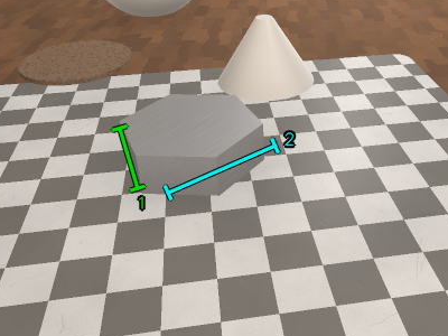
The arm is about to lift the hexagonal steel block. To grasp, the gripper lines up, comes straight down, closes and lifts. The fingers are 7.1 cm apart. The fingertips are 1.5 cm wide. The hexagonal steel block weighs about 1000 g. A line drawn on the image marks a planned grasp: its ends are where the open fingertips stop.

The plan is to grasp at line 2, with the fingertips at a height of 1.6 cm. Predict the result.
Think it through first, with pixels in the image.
Open fingertips: [168, 192] and [275, 145]
Way in: clear.
The fingers overlap it by 0.9 cm from their tips.
They meet a corner or a slope.
That's too steep for friction to hold.
Answer: It slips out as the fingers close.
